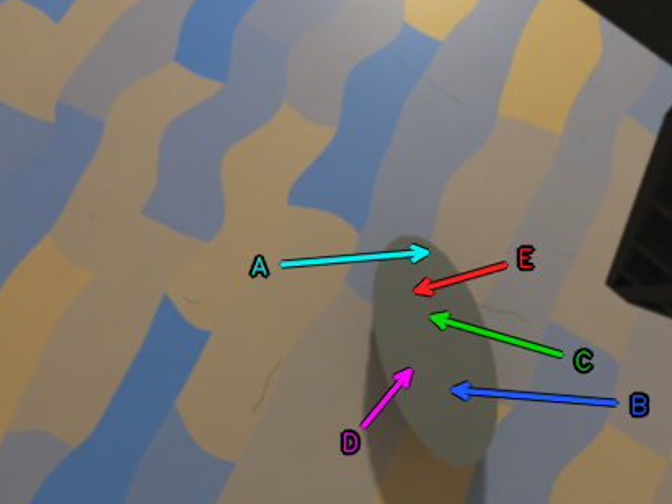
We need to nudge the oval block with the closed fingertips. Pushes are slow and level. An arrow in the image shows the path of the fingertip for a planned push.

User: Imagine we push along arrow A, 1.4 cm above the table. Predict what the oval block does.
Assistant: It slides, and turns clockwise by about 30° (seen from above).

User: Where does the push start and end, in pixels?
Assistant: From (282, 264) to (426, 252)
